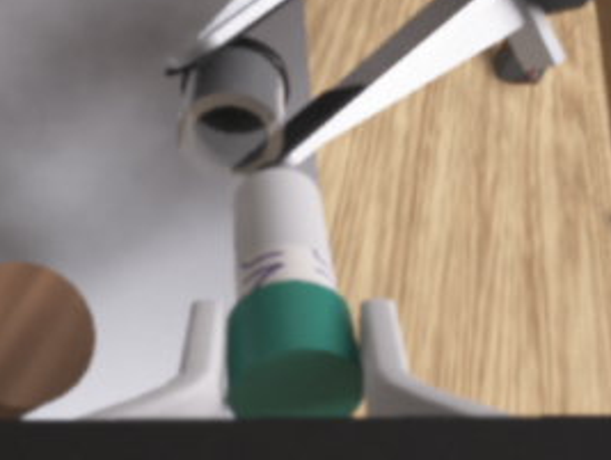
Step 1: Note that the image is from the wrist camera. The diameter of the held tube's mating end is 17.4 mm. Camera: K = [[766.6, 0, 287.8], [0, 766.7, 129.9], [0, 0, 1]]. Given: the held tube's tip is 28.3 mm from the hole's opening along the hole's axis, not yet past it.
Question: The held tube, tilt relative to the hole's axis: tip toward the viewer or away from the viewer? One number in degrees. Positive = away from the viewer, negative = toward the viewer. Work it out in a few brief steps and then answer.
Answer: Tip at [275, 200]
30 mm back along its center line: [287, 312]
If it were straight, that would be at [273, 313]
The difference has a component of 0.9 px toward the viewer
At about 4.17 px/mm, that's 0.9 / 4.17 = 0.2 mm
Its back end leans asin(0.2 / 30) = 0° that way
Answer: 0
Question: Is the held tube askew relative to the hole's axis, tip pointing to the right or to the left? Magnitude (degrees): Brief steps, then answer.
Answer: Tip at [275, 200]
30 mm back along its center line: [287, 312]
If it were straight, that would be at [273, 313]
The difference has a component of 14.0 px to the right
At about 5.95 px/mm, that's 14.0 / 5.95 = 2.4 mm
Its back end leans asin(2.4 / 30) = 5° that way, so its tip points to the left
Answer: left, 5°
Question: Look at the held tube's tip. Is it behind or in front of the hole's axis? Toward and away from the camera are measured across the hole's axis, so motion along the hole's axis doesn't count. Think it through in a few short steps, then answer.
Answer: Tip at [275, 200], hole at [230, 137]
Gap along the axis ≈ 28.3 mm
Pushed straight in, it lands at [277, 122]
Its miss has a component of 18.3 px toward the viewer
Scale that way ≈ 3.57 px/mm
Offset = 18.3 / 3.57 = 5.1 mm
Answer: in front
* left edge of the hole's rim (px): [191, 135]
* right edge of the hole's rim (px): [268, 140]
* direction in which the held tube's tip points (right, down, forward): [-0.08, -0.55, 0.83]
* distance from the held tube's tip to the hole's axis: 11.9 mm
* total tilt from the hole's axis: 5°
